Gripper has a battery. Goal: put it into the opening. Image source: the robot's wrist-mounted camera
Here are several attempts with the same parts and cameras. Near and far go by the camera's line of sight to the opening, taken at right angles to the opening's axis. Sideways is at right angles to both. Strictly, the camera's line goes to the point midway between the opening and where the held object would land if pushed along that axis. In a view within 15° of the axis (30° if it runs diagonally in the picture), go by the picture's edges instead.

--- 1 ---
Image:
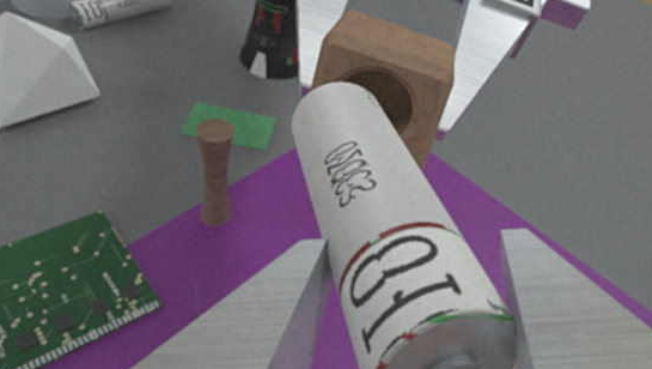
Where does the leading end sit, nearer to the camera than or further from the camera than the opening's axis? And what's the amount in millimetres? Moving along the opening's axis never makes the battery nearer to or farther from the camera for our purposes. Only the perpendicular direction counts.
3 mm nearer

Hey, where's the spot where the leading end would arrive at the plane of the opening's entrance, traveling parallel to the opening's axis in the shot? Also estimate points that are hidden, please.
(355, 89)

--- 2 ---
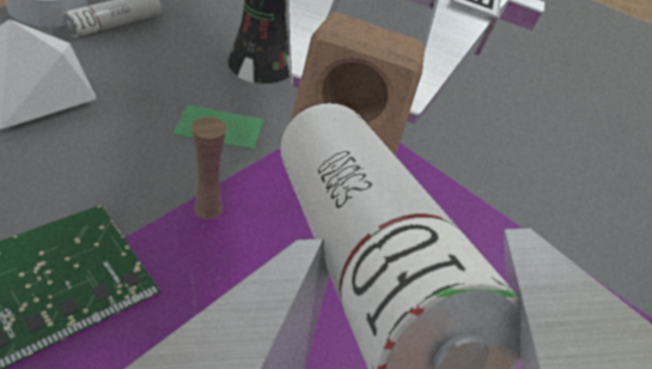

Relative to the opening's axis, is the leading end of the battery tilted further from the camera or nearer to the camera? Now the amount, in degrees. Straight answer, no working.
12 deg further

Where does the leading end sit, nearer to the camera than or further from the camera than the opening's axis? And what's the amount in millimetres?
6 mm nearer

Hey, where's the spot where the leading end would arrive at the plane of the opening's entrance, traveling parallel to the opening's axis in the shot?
(357, 77)
